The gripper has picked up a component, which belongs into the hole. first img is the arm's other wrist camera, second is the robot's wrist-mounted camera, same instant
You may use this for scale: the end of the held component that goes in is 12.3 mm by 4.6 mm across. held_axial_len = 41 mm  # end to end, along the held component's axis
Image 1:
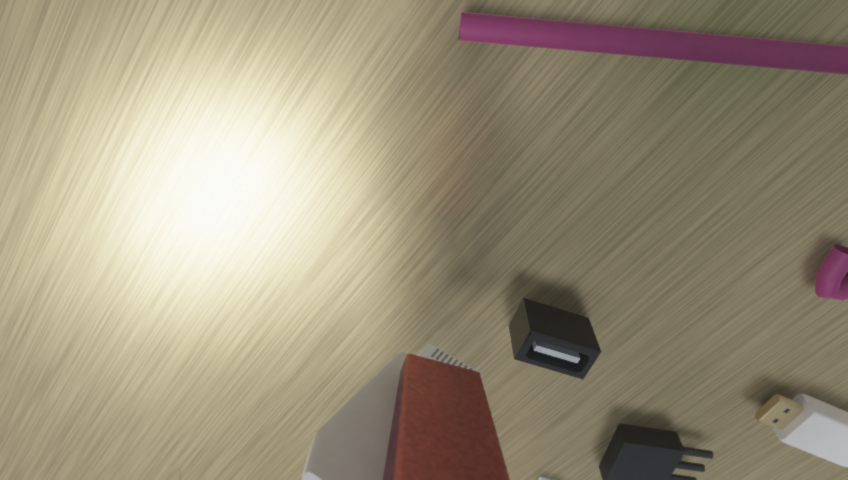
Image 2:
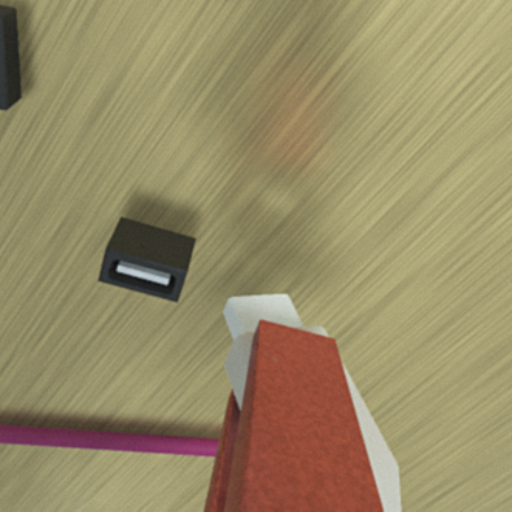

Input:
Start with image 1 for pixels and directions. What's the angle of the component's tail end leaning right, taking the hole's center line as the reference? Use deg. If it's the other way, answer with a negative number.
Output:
-20
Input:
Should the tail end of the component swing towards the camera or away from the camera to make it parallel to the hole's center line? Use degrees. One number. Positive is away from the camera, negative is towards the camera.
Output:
17
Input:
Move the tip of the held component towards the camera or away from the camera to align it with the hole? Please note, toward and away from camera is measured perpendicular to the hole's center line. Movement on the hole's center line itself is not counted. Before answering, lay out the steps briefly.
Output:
Image 1: leading end at [451, 366], hole at [557, 357]
Image 2: leading end at [255, 303], hole at [142, 277]
Let g be the gap along the axis, d the offset away from image 1's camera, and s the offset to the right in image 1
s ≈ -21.2 mm
In image 1 it looks -2.5 mm out along the axis: 0.67 g + 0.73 d + 0.1 s = -2.5
In image 2 it looks -1.9 mm out along the axis: 0.63 g - 0.65 d + 0.41 s = -1.9
Solving: g = 5.3 mm, d = -5.3 mm
=> Away
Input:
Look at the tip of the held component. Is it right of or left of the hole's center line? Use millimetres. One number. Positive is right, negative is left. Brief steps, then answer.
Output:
Leading end at [451, 366], hole at [557, 357]
Gap along the axis ≈ 5.3 mm
Pushed straight in, it lands at [451, 348]
Its miss has a component of 104.1 px left
Scale that way ≈ 4.91 px/mm
Offset = 104.1 / 4.91 = 21.2 mm
=> -21.2
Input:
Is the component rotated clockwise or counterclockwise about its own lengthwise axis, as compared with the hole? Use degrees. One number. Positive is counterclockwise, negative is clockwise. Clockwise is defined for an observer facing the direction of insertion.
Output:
1
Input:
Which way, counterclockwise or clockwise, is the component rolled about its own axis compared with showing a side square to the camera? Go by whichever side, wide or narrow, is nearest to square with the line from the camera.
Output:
Counterclockwise
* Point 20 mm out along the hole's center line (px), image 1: [578, 434]
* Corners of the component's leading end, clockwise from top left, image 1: [428, 341], [483, 373], [474, 391], [421, 359]
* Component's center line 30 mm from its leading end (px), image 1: [378, 458]
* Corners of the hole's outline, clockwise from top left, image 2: [111, 258], [177, 276], [171, 296], [106, 278]
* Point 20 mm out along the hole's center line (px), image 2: [114, 353]
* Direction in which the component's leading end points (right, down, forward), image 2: [-0.36, -0.63, 0.69]
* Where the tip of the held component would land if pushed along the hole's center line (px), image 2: [257, 285]
